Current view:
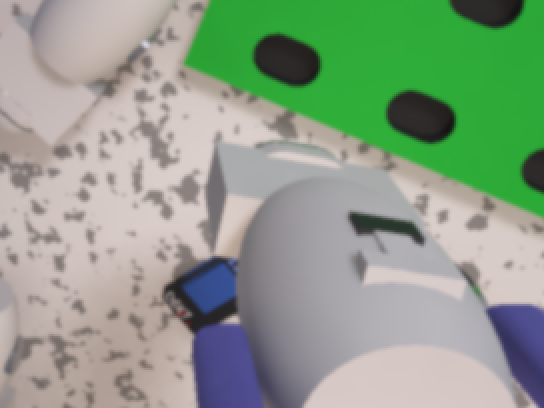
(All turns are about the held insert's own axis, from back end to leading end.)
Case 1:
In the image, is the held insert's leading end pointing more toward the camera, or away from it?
Away

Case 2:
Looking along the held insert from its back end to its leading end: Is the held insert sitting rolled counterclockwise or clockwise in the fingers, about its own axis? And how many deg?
Clockwise, 14 degrees
